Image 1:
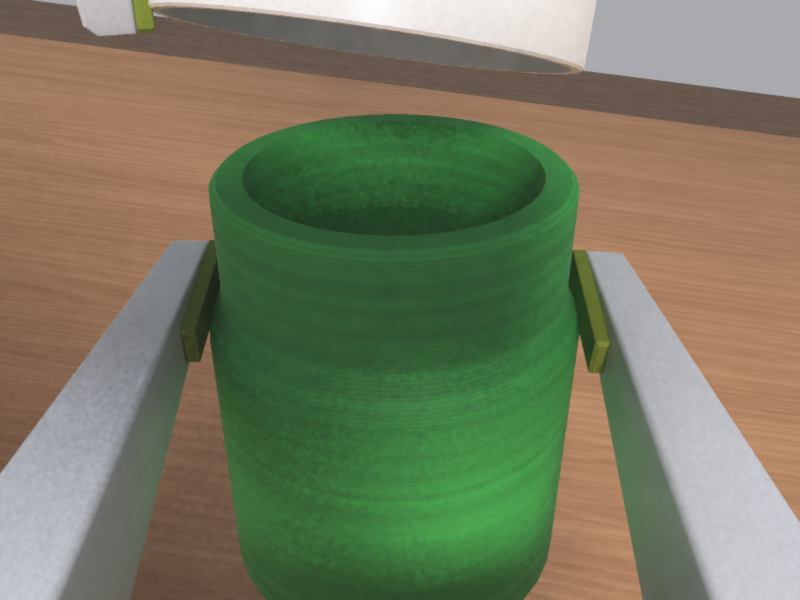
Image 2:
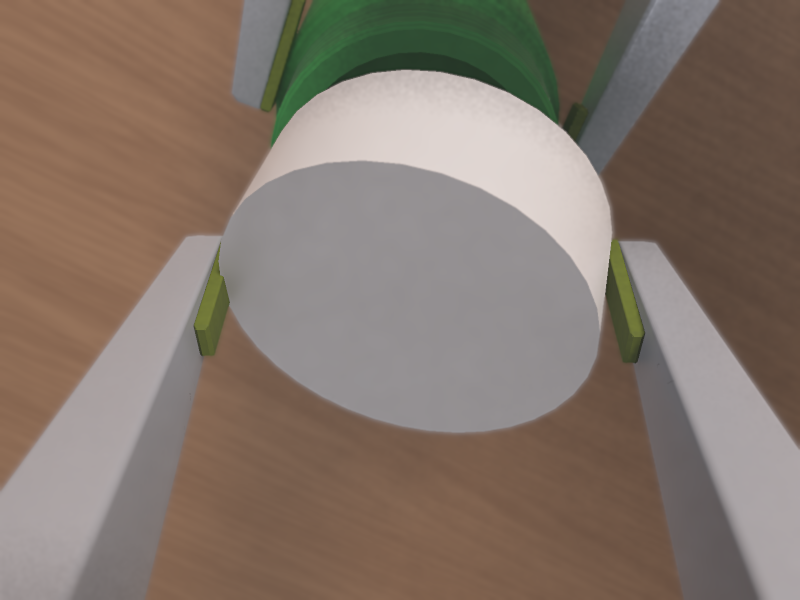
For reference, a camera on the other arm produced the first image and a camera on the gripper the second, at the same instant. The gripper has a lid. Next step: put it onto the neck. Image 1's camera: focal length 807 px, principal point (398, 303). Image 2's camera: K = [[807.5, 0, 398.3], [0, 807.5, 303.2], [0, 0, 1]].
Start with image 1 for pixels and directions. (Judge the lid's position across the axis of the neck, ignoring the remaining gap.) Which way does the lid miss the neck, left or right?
left

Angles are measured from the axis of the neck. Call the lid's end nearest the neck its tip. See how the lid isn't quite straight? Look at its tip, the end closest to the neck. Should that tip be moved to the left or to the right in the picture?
Right

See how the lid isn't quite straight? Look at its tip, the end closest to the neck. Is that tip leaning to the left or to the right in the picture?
Left

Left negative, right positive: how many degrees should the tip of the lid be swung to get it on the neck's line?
8°

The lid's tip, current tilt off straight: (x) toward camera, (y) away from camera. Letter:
x

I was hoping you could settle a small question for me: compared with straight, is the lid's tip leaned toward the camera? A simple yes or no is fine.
Yes
